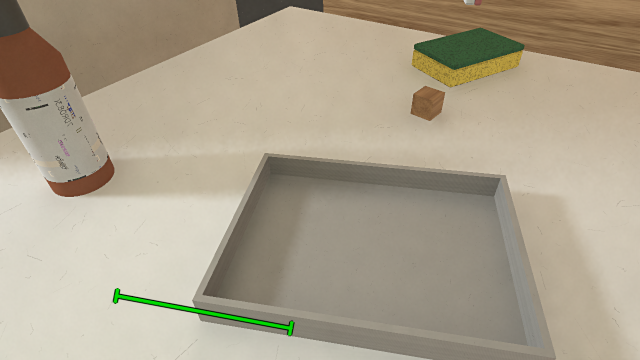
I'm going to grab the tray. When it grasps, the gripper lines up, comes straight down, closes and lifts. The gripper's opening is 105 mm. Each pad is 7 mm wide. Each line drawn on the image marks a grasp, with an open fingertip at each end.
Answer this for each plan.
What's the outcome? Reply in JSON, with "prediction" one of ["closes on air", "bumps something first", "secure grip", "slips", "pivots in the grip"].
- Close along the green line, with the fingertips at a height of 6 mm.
{"prediction": "bumps something first"}
